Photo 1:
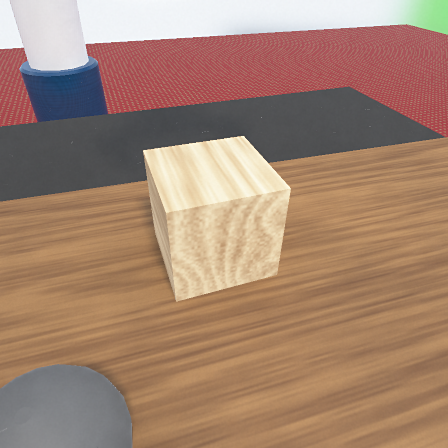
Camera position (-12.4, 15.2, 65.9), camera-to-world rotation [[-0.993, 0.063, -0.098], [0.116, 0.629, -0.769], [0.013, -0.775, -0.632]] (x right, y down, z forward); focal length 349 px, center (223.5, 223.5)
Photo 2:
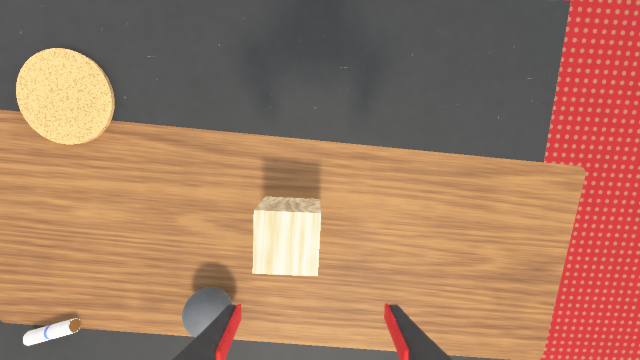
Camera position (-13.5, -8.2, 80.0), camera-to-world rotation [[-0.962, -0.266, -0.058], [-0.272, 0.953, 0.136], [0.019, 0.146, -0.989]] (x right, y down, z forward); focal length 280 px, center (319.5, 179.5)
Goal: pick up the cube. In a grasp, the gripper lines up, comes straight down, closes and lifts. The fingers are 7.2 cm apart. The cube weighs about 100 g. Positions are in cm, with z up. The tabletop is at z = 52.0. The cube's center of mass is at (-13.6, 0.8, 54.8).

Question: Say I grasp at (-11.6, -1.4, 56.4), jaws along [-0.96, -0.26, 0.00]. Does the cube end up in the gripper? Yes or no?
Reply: No
